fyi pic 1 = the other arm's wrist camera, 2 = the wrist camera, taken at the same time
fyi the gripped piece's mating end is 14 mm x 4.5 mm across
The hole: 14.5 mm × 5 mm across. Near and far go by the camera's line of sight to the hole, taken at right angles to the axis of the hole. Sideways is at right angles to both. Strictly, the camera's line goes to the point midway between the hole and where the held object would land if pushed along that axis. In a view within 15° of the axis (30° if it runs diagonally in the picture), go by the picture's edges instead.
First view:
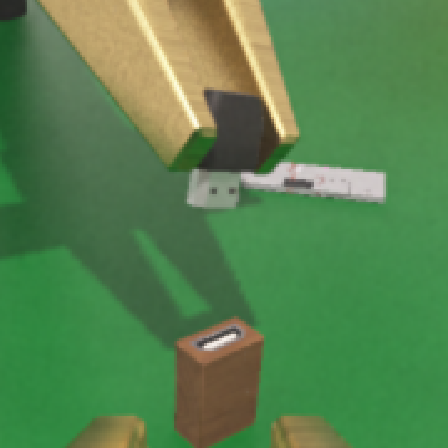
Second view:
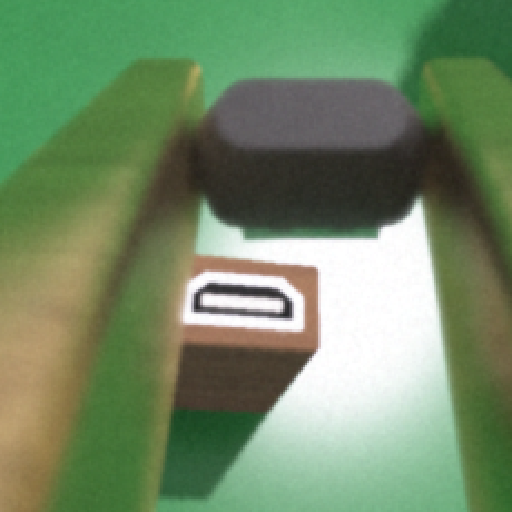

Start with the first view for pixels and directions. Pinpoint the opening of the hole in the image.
x=220, y=339
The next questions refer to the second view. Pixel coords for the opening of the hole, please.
x=243, y=300
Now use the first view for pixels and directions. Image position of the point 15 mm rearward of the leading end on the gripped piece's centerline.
x=224, y=142
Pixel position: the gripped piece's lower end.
x=214, y=206
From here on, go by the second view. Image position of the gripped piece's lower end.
x=311, y=221
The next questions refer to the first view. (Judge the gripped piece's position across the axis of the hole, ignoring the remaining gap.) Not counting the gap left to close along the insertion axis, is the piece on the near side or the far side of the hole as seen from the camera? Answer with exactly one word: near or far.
far
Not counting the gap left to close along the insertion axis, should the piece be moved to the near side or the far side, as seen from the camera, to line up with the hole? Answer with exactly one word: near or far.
near
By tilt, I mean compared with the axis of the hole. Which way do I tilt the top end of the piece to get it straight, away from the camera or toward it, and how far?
Toward the camera, 14.2 degrees
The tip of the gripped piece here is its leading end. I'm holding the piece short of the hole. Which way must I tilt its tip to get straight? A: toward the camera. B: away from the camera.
B
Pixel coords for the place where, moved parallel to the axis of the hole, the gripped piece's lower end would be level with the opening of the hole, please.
x=208, y=330
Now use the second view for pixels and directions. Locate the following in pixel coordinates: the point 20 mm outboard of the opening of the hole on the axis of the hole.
x=275, y=241
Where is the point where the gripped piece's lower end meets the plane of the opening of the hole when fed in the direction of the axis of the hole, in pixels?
x=243, y=337
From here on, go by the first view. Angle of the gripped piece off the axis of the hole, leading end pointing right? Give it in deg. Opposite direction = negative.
-6.8
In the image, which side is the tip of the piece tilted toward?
Left
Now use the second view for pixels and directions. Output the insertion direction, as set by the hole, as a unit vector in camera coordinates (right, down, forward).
[-0.25, 0.55, 0.80]
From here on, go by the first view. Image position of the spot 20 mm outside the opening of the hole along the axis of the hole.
x=224, y=275
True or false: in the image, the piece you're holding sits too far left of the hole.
True
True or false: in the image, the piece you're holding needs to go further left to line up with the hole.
False
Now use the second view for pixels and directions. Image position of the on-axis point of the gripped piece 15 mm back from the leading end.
x=311, y=166
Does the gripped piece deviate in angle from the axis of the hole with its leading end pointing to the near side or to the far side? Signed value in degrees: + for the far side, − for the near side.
12.3
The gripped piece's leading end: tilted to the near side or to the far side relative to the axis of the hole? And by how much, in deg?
12.3° to the far side
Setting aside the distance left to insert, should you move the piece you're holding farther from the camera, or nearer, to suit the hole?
Farther
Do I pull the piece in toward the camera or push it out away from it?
Push it out away from the camera, 5 mm.
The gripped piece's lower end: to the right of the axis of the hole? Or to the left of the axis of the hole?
right
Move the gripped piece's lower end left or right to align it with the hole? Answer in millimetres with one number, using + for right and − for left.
-2
